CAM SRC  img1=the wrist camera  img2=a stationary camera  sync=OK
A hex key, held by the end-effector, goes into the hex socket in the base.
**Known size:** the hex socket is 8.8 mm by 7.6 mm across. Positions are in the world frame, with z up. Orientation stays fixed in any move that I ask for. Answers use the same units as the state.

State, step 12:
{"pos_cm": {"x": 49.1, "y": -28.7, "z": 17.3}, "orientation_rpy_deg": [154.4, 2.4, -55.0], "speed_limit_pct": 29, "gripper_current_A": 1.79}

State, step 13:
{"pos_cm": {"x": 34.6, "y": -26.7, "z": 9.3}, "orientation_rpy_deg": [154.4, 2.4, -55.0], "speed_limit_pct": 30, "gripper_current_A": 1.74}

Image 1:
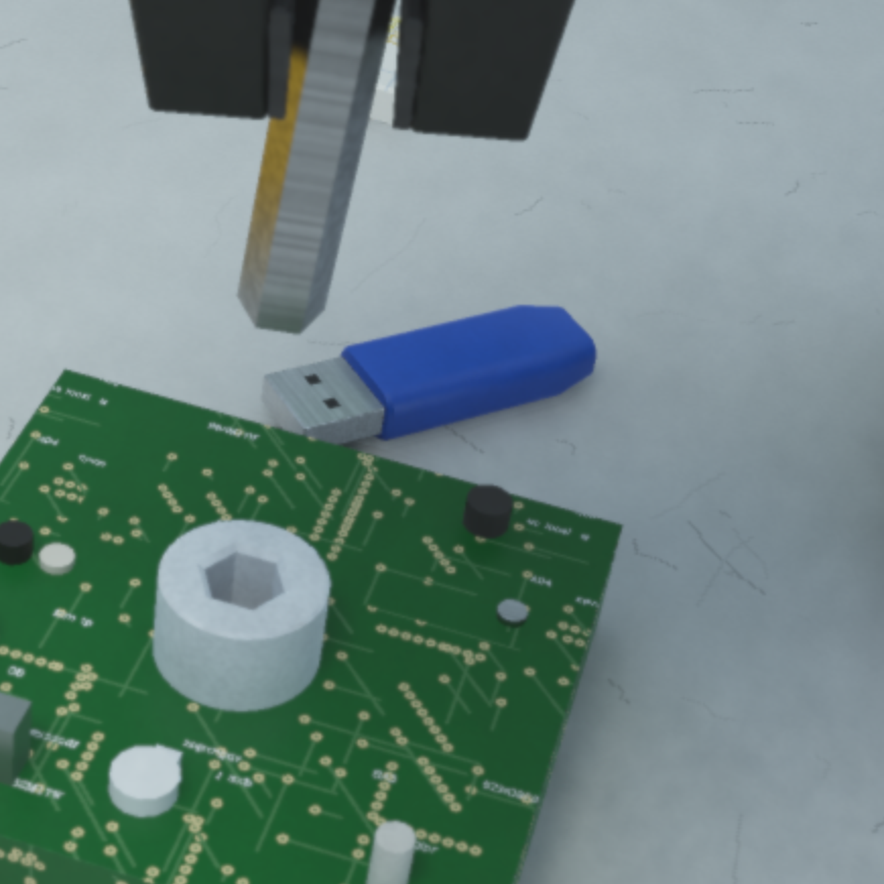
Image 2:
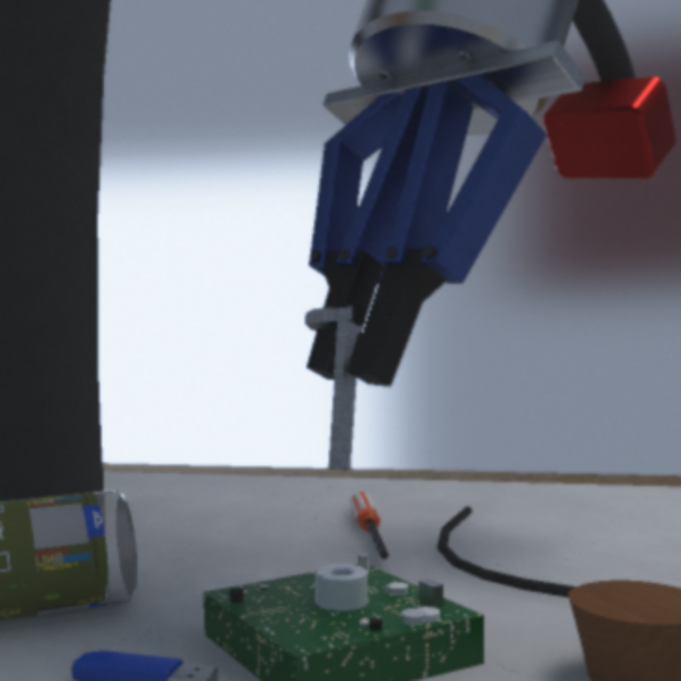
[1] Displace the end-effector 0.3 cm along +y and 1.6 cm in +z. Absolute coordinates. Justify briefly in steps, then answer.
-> Now at {"x": 34.6, "y": -26.7, "z": 9.3}
Move by {"x": 0.0, "y": 0.3, "z": 1.6}
x: 34.6 + 0.0 = 34.6
y: -26.7 + 0.3 = -26.4
z: 9.3 + 1.6 = 10.9
=> {"x": 34.6, "y": -26.4, "z": 10.9}
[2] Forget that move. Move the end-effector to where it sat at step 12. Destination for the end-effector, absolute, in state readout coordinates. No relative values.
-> {"x": 49.1, "y": -28.7, "z": 17.3}
